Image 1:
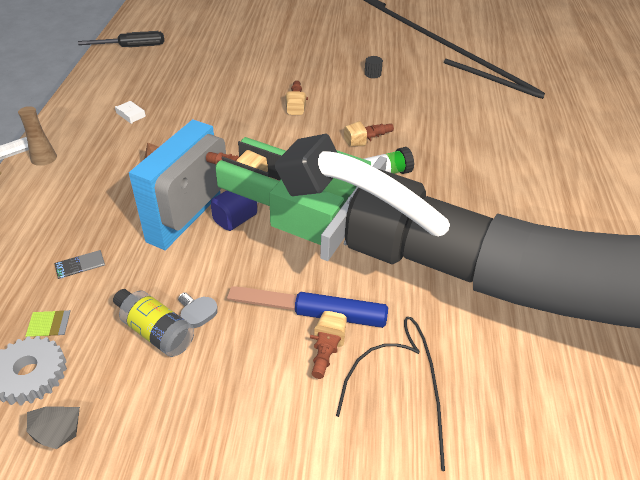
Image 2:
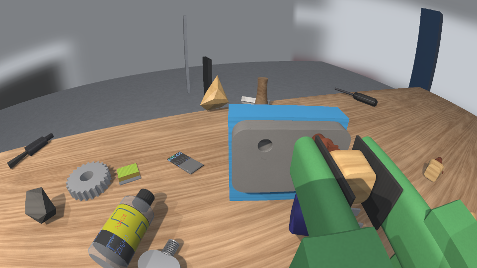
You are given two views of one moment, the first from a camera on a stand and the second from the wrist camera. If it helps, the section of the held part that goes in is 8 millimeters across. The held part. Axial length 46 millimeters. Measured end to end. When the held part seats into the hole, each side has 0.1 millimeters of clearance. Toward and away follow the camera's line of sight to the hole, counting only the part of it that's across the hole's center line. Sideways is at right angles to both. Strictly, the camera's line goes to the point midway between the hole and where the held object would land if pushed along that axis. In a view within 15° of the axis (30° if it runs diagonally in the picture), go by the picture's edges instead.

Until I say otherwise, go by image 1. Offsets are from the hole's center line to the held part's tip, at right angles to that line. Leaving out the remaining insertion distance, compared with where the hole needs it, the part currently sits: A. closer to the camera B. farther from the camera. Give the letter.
B
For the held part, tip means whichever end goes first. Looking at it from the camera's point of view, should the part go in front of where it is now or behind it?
front
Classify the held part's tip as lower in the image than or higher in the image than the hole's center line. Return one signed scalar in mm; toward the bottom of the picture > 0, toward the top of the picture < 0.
-24.1
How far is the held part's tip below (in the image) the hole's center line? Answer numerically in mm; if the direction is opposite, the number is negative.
-24.1
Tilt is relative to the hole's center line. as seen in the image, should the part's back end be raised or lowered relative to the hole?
it should be lowered.
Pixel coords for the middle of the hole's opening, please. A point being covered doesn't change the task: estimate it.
(184, 183)
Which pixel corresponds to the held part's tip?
(208, 156)
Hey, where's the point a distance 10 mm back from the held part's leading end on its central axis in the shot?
(219, 159)
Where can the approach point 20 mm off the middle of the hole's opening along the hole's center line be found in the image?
(207, 191)
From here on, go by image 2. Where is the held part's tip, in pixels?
(317, 139)
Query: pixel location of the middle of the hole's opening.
(265, 145)
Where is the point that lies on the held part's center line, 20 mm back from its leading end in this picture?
(331, 157)
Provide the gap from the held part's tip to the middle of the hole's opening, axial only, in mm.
1.8 mm
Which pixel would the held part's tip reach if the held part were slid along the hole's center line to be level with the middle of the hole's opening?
(316, 138)
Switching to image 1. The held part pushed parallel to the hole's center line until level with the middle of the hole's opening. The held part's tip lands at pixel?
(206, 156)
